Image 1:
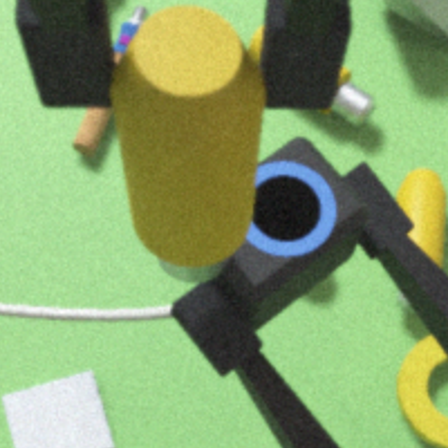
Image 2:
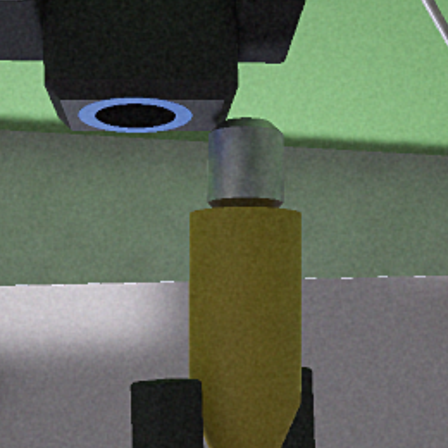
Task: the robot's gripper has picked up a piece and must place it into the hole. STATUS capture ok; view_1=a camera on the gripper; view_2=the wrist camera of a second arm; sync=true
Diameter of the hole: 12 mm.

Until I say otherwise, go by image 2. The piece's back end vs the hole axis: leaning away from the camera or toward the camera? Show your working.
If it were straight, the piece would be seen about 74° from end-on
It's seen about 76° from end-on
Its back end leans 76 - 74 = 2° away from the camera, so its leading end points toward the camera
=> away

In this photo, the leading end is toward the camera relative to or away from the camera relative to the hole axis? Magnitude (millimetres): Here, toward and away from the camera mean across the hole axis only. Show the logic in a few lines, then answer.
Image 2: leading end at x=245, y=124, hole at x=135, y=116
Image 1: leading end at x=193, y=254, hole at x=285, y=208
Let g be the gap along the axis, d the offset away from image 2's camera, and s the offset to the right in image 2
s ≈ 16.7 mm
In image 2 it looks 1.1 mm out along the axis: 0.95 g + 0.3 d - 0.02 s = 1.1
In image 1 it looks -12.9 mm across the axis (right is positive): -0.82 d - 0.57 s = -12.9
Solving: g = 0.2 mm, d = 4.1 mm
=> away, 4.1 mm

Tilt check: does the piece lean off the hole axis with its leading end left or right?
right
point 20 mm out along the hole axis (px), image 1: x=297, y=147
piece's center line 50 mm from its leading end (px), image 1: x=187, y=49
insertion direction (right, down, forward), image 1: [-0.10, 0.24, 0.96]
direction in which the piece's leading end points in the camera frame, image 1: [-0.09, 0.30, 0.95]
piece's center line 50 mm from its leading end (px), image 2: x=244, y=446
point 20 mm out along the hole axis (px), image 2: x=139, y=250
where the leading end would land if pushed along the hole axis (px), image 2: x=245, y=122
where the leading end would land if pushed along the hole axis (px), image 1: x=193, y=254
